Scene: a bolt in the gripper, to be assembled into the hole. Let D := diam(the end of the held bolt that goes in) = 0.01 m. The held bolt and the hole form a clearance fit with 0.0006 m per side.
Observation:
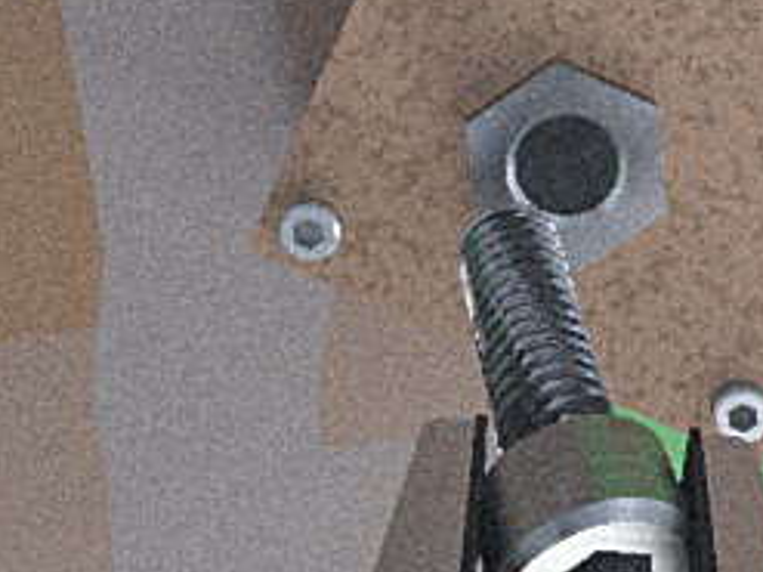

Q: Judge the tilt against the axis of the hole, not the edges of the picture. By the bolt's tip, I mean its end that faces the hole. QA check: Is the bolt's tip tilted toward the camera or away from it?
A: The tip is tilted 15° toward the camera.

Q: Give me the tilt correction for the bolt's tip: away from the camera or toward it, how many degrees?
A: Away from the camera, 15°

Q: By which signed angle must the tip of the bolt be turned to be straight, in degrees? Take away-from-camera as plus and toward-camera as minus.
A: +15°

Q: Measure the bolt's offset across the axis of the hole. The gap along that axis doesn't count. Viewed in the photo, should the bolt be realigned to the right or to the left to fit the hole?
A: Right

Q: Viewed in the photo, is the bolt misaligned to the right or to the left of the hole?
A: Left

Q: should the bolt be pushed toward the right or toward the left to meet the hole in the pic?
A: toward the right

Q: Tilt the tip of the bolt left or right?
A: Right

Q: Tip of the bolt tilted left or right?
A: Left

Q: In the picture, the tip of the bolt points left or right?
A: left

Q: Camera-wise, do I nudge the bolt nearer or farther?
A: nearer

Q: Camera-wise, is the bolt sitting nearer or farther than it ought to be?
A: farther

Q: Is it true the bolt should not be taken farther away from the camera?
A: Yes
